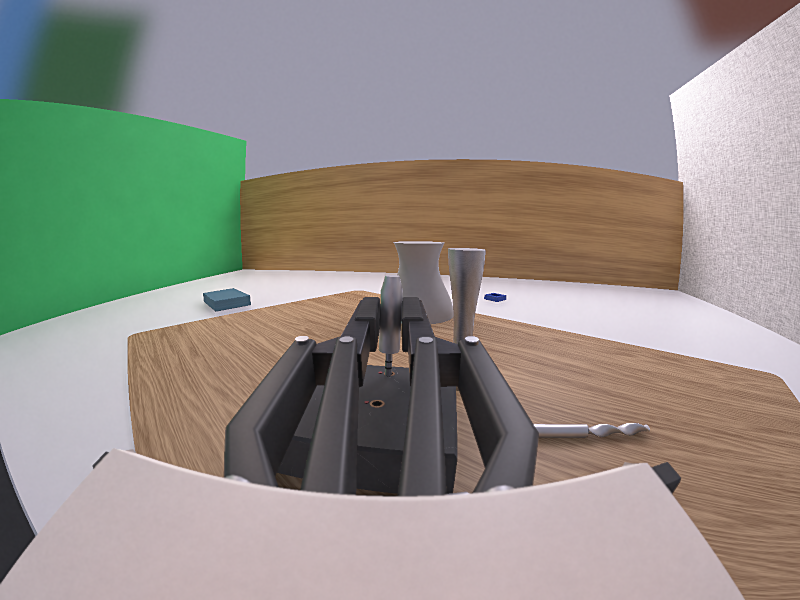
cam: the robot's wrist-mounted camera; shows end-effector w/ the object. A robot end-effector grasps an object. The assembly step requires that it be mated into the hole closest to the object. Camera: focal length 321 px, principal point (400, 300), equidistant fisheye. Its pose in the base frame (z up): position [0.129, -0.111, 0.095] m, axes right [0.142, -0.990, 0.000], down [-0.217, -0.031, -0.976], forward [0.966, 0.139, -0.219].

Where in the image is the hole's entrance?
(389, 373)
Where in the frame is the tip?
(388, 375)
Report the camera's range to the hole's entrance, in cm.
16.7 cm
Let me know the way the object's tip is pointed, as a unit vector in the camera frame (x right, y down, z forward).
[-0.05, 0.97, 0.22]
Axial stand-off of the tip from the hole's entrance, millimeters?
0.2 mm
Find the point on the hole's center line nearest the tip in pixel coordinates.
(389, 373)
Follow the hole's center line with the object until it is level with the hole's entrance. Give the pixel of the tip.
(388, 375)
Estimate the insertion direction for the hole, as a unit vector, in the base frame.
[0.00, 0.00, -1.00]
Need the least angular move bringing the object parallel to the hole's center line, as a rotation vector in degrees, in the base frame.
[-3, 0, 0]
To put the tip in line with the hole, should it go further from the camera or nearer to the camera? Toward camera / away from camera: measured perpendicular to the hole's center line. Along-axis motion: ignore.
Further
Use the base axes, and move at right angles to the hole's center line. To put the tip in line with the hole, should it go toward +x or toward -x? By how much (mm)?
+x, 2.5 mm
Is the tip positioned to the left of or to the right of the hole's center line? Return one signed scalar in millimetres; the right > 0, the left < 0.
-0.6
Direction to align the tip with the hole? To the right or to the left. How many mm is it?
Right, 0.6 mm
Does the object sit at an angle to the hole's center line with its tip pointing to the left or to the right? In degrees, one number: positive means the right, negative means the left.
-2.8
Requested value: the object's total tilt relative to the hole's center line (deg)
2.8 degrees
